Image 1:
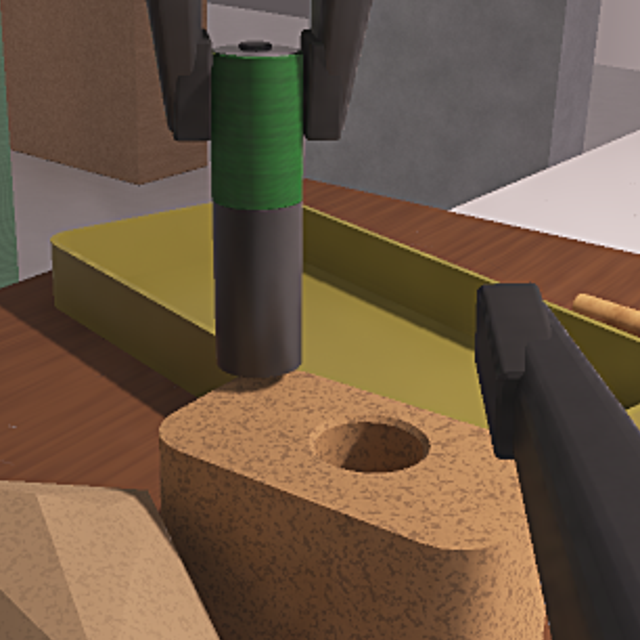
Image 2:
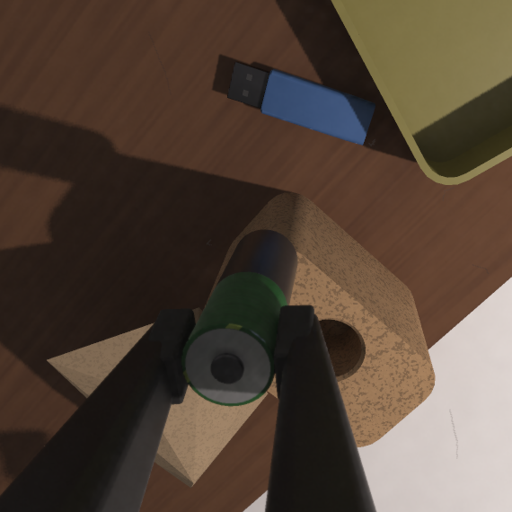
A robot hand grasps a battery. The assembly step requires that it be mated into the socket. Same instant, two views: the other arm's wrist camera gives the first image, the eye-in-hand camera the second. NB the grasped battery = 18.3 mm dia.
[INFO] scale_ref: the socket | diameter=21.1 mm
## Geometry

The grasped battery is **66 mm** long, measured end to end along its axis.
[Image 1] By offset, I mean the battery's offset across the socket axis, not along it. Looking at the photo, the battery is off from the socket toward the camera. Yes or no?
No
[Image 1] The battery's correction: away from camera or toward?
Toward the camera.
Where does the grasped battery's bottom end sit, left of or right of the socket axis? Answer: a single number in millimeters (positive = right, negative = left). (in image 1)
-22.7
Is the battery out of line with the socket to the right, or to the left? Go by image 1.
left
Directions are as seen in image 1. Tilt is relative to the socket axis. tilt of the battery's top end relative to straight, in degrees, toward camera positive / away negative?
-2°
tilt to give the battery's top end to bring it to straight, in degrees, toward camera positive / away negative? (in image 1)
+2°
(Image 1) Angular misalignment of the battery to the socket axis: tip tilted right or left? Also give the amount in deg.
2 deg right
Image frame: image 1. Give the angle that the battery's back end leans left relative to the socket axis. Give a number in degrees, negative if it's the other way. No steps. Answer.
2
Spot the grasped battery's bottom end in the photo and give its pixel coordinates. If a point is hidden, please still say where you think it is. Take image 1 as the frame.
[259, 362]
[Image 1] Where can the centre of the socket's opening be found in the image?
[369, 442]
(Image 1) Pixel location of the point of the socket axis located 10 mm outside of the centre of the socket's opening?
[372, 395]
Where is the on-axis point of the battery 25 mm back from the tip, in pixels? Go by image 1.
[258, 249]
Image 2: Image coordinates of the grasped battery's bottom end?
[266, 259]
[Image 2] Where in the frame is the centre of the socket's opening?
[328, 351]
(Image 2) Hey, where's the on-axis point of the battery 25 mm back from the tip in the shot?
[254, 291]
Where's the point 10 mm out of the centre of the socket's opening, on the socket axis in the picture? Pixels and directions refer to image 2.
[328, 367]
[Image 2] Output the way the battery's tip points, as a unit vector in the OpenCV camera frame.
[0.00, -0.41, 0.91]
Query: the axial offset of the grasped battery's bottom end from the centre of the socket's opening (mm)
2.9
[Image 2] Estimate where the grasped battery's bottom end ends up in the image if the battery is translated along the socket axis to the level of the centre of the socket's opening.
[267, 256]
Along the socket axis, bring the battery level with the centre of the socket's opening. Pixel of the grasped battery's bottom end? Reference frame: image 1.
[259, 374]
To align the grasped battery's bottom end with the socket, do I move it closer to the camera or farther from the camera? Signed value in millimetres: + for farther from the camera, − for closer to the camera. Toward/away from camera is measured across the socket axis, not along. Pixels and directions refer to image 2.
29.3
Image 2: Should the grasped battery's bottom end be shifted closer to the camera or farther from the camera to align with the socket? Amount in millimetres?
29.3 mm farther
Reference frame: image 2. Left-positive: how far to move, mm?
-21.4 mm
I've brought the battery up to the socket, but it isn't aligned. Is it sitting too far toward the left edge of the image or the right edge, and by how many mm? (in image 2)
The left edge, 21.4 mm
